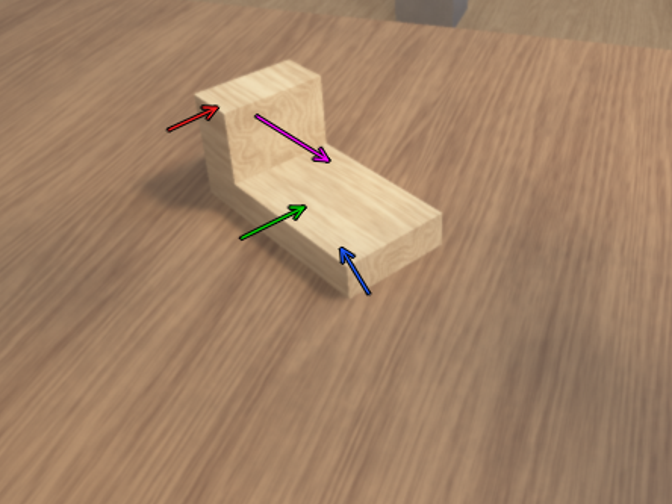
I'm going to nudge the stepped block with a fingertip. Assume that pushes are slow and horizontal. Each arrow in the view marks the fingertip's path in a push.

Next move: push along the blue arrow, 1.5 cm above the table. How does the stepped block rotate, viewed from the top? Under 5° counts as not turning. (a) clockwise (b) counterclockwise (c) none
c
